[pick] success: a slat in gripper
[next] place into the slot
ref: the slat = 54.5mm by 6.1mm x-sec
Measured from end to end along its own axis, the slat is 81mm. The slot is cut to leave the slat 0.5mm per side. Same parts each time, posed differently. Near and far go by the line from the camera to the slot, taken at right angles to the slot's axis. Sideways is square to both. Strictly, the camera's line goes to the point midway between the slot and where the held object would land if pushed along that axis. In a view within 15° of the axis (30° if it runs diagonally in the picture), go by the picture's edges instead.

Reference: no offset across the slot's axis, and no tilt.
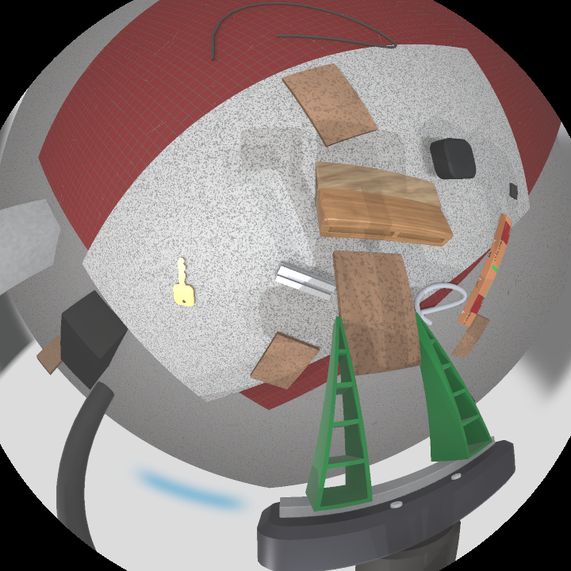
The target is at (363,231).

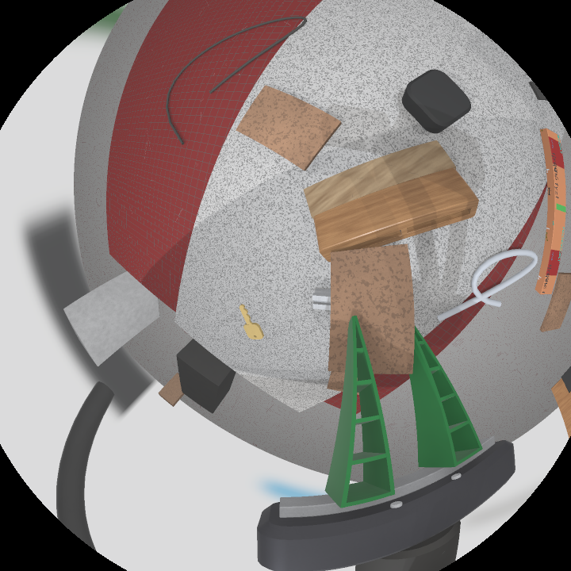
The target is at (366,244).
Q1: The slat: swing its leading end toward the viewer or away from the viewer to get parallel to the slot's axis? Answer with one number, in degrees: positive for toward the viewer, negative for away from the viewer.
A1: -7
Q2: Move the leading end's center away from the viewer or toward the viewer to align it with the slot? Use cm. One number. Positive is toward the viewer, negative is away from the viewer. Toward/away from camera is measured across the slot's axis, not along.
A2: -0.4
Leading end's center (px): (368,249)
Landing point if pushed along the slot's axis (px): (366,240)

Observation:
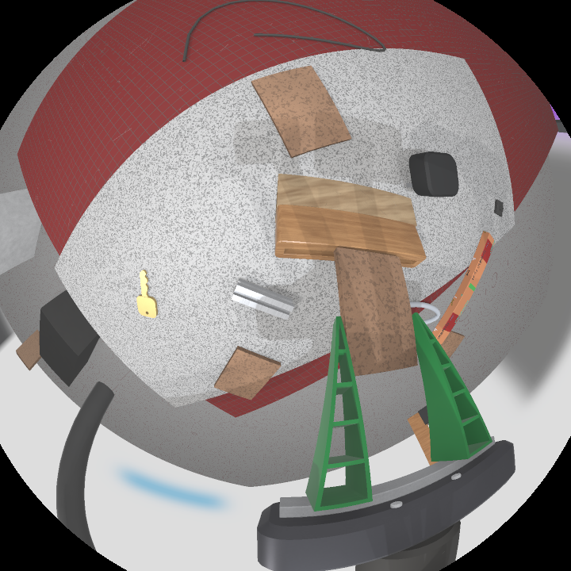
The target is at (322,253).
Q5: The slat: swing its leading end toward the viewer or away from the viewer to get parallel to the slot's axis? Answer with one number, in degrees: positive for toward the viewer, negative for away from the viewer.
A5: 0
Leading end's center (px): (368,254)
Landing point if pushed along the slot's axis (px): (368,250)

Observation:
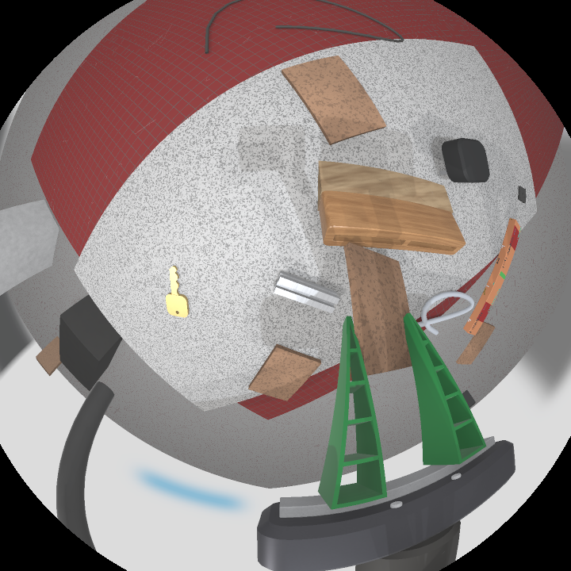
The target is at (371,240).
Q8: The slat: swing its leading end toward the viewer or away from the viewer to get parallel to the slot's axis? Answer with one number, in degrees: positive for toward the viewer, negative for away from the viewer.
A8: 0
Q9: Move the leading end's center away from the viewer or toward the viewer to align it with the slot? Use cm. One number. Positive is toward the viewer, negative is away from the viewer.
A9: +1.1
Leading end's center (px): (374,254)
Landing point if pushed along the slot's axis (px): (372,248)

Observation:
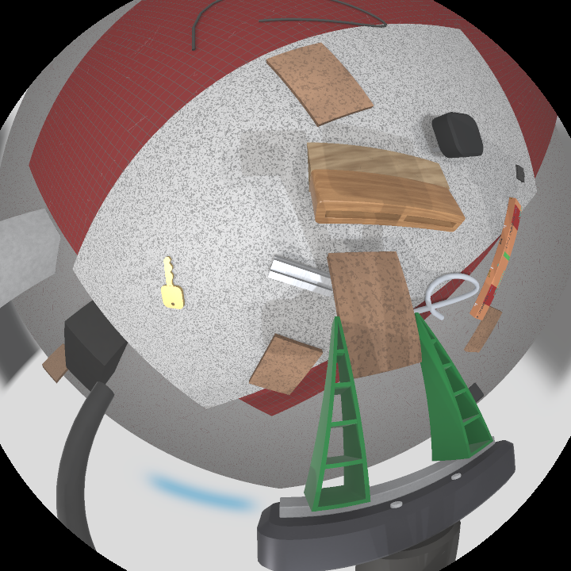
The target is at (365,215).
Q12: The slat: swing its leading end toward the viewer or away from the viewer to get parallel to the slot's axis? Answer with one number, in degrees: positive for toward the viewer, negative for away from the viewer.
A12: -1
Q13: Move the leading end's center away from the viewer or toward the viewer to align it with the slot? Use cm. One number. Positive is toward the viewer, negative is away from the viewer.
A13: +2.1
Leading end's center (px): (363,253)
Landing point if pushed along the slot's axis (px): (358,235)

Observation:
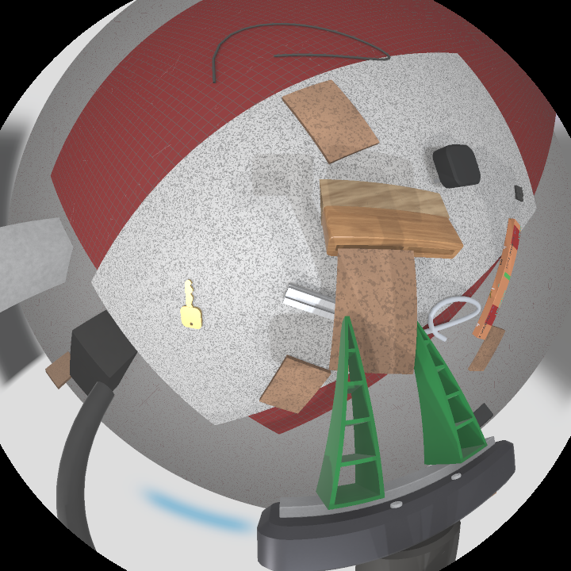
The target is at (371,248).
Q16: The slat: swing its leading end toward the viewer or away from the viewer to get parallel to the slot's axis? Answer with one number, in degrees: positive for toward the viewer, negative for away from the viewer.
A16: -9
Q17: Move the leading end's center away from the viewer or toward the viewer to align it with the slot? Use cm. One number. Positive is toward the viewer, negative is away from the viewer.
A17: -0.7
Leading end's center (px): (375,250)
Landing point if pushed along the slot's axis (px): (373,242)

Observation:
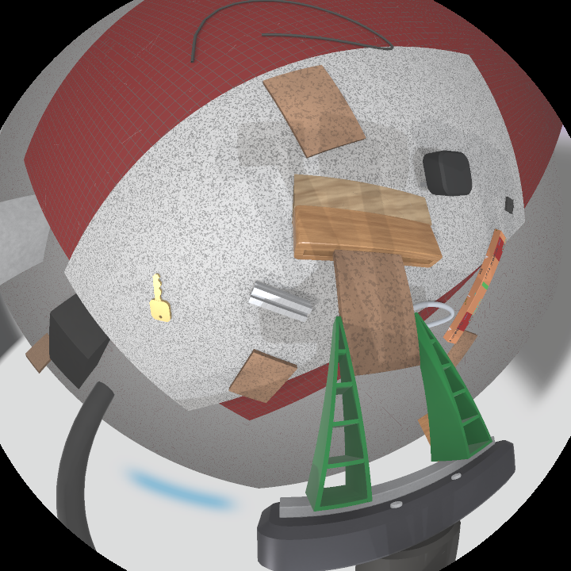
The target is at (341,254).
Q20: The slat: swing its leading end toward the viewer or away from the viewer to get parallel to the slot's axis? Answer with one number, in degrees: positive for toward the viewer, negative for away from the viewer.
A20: 0
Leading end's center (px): (368,254)
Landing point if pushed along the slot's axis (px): (368,253)

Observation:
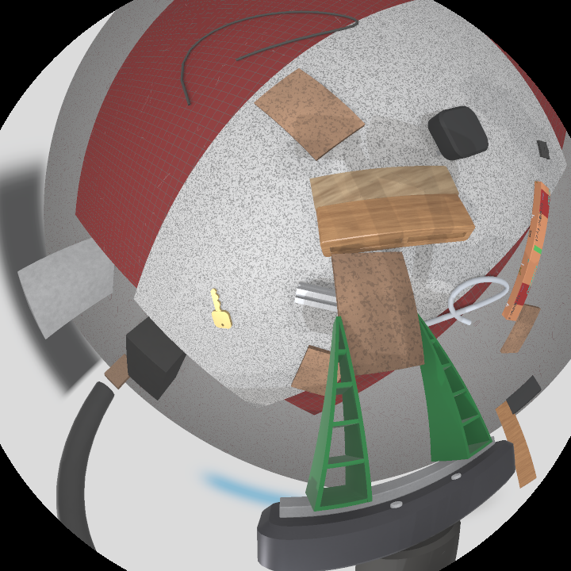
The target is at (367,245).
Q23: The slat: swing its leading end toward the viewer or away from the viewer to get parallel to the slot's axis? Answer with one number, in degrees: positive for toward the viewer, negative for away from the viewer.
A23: +1
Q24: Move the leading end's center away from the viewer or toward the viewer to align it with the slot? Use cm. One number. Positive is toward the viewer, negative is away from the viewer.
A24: +0.3
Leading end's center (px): (367,254)
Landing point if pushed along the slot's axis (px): (366,247)
